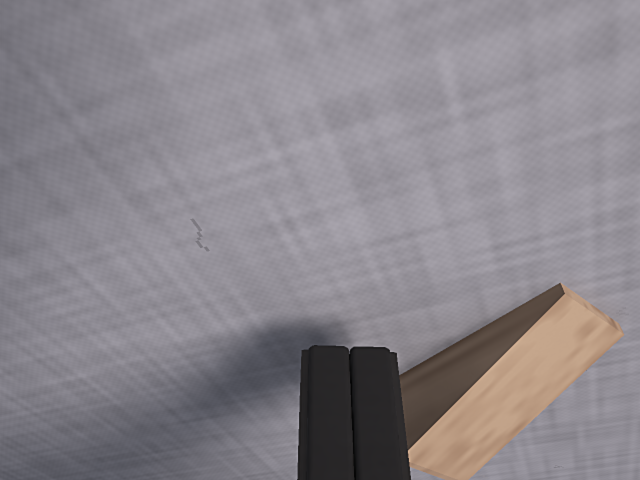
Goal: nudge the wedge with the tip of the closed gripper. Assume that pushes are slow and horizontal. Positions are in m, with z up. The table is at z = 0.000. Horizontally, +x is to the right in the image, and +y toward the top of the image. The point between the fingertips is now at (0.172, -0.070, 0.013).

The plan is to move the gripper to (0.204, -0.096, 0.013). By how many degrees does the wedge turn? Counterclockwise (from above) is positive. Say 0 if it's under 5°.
45

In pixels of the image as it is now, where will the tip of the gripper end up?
(472, 428)

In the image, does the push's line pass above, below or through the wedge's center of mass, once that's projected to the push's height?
Below it
